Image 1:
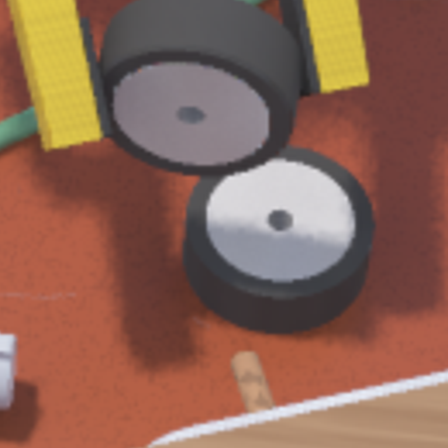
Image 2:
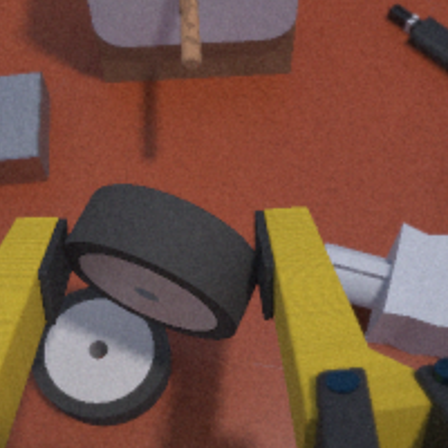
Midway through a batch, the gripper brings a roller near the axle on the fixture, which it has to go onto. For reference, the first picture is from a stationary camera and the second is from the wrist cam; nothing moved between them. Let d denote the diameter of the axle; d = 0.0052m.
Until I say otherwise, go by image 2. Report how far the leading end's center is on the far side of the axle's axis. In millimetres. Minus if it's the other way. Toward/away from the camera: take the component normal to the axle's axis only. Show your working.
Image 2: leading end at [176, 236], axle at [191, 64]
Image 1: leading end at [190, 115], axle at [242, 357]
Let g be the gap along the axis, d the offset away from image 2's camera, and s the offset to the right in image 2
s ≈ -4.8 mm
In image 2 it looks 35.7 mm out along the axis: 0.76 g + 0.65 d + 0.01 s = 35.7
In image 1 it looks 46.6 mm out along the axis: 0.86 g - 0.5 d + 0.11 s = 46.6
Solving: g = 51.7 mm, d = -5.4 mm
=> -5.4
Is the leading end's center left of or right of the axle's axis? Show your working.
Leading end at [176, 236], axle at [191, 64]
Gap along the axis ≈ 51.6 mm
Pushed straight on, it lands at [172, 50]
Its miss has a component of 18.7 px left
Scale that way ≈ 3.91 px/mm
Offset = 18.7 / 3.91 = 4.8 mm
=> Left
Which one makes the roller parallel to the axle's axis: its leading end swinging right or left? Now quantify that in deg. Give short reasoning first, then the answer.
Leading end at [176, 236]
10 mm back along its center line: [155, 277]
If it were straight, that would be at [176, 280]
The difference has a component of 21.1 px left
At about 4.93 px/mm, that's 21.1 / 4.93 = 4.3 mm
Its back end leans asin(4.3 / 10) = 25° that way, so its leading end points right
=> Left, 25°
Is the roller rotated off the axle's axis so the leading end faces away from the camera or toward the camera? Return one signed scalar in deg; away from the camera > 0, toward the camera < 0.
-1
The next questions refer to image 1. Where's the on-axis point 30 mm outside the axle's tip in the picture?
[197, 227]
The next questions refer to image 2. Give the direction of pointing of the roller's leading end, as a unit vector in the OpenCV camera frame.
[0.43, -0.74, 0.52]
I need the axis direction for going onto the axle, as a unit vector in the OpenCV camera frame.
[0.01, -0.79, 0.62]
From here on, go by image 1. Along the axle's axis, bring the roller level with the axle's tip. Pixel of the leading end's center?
[269, 334]
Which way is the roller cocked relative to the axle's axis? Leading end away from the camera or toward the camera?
Toward
